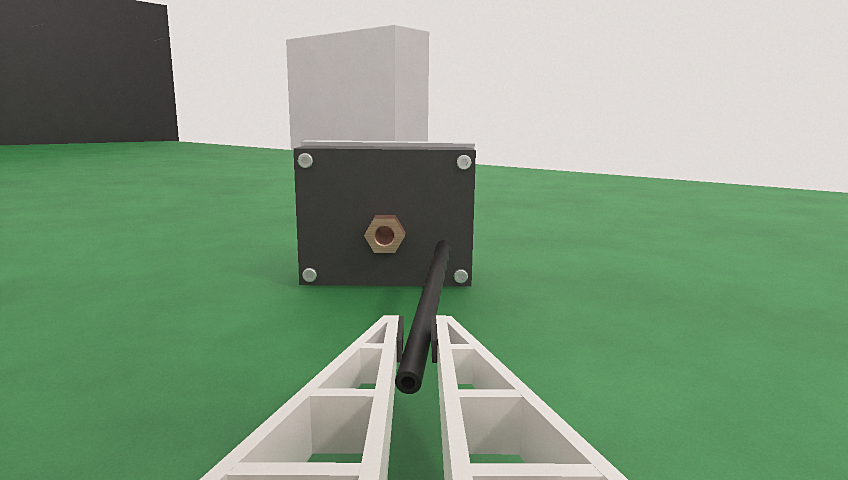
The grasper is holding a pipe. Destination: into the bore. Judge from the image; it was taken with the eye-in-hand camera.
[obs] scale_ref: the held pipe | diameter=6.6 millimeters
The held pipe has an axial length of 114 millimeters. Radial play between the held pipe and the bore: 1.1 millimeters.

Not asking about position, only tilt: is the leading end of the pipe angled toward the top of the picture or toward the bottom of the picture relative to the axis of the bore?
Up
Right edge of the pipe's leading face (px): [450, 247]
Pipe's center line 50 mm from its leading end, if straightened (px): [449, 280]

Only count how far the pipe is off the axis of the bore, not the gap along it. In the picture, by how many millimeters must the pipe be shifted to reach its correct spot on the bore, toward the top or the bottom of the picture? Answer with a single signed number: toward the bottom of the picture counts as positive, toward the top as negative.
-3.4 mm

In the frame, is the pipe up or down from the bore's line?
It's down from the line in the frame.
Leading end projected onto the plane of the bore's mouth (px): [442, 242]
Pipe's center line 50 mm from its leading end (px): [432, 287]
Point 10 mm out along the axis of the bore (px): [383, 240]
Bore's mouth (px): [384, 235]
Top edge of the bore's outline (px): [384, 226]
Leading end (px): [443, 247]

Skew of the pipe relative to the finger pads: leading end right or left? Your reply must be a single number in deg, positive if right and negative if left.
6.8

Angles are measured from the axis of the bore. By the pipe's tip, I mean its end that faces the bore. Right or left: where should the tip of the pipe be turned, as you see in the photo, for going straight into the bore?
left

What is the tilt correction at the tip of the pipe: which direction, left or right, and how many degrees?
Left, 6.9°
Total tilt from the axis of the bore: 7.6 degrees
